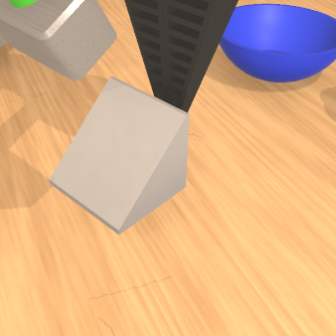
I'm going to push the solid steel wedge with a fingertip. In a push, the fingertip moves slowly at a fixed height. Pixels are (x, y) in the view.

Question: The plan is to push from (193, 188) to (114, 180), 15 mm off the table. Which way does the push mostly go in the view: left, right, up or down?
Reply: left

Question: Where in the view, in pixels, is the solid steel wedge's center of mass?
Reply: (126, 156)

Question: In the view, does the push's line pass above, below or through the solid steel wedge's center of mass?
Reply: Below it

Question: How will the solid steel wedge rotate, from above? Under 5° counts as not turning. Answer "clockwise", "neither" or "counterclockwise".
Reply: clockwise
